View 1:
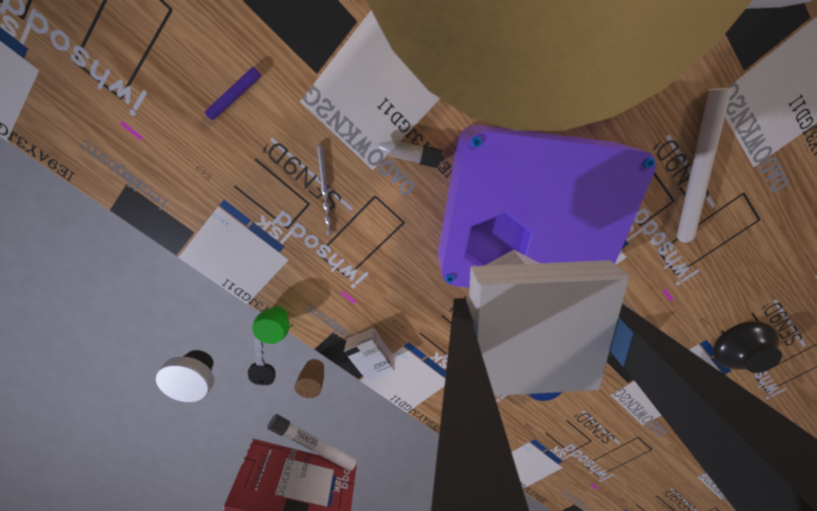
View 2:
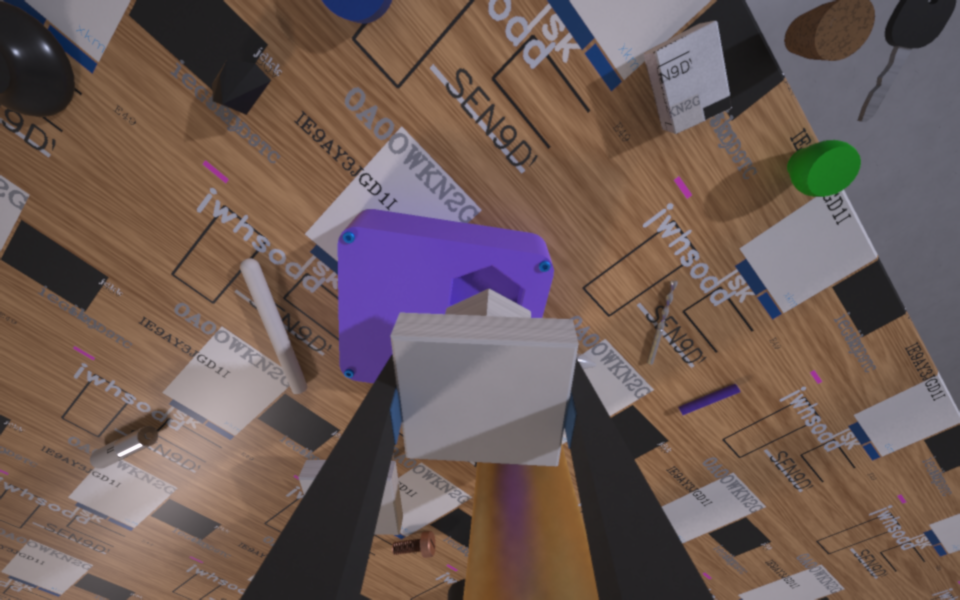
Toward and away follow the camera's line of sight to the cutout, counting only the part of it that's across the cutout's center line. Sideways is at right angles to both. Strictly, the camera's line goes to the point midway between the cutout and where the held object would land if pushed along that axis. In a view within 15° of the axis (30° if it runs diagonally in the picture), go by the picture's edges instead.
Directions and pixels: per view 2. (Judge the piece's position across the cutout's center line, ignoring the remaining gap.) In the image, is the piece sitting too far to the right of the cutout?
Yes
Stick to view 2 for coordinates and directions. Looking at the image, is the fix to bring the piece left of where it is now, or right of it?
The fix is to bring it left.
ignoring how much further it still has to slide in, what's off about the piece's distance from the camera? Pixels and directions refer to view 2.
it's too close
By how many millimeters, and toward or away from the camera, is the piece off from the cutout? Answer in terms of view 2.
6.4 mm toward the camera.
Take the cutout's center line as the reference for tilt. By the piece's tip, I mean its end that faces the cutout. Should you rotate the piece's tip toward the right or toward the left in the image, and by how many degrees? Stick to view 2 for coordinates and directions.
Toward the left, 2°
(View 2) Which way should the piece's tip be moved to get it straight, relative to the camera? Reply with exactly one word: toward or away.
away
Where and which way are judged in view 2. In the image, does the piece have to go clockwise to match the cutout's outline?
Yes.
